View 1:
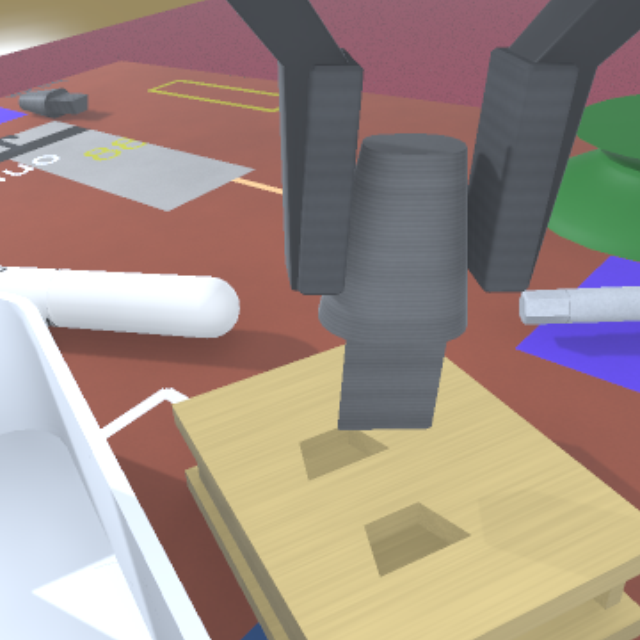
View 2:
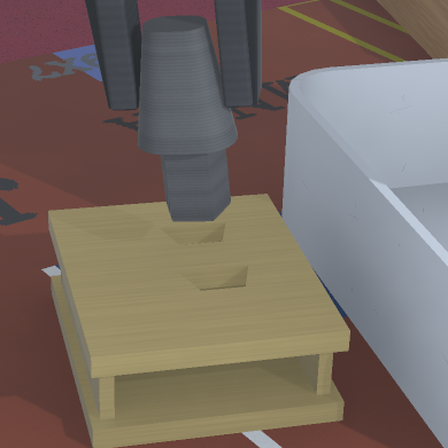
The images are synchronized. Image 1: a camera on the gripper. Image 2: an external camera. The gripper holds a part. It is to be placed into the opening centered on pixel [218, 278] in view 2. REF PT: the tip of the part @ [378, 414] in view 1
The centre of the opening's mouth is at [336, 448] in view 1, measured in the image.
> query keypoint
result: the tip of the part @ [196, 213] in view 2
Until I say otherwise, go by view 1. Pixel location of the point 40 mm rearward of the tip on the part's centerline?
[411, 161]

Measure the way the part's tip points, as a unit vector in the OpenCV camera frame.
[0.00, 0.87, 0.50]

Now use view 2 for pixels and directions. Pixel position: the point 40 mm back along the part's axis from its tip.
[175, 34]

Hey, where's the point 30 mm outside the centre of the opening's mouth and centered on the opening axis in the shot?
[222, 149]

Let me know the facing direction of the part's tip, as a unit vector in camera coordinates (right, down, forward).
[0.08, 0.84, 0.54]

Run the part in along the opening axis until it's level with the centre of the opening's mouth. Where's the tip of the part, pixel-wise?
[195, 262]

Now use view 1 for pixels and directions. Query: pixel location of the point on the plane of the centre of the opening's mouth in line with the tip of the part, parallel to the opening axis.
[378, 470]

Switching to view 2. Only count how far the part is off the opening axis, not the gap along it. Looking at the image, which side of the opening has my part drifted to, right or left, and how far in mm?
Left, 5.1 mm

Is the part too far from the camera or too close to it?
Too far from the camera, by 7.0 mm.

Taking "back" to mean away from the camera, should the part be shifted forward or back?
forward

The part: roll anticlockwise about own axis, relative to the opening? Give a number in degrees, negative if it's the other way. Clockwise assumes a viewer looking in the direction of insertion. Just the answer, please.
-21

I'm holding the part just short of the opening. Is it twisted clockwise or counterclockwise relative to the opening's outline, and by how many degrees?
Clockwise, 21 degrees.

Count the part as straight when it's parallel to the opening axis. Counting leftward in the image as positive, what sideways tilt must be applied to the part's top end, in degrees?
-7°

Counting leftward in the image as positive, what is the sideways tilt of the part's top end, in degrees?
7°

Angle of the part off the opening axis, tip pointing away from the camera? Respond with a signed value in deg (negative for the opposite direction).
1

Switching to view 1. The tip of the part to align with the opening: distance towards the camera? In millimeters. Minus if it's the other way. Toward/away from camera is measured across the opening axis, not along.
-5.2

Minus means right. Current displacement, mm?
-6.9 mm
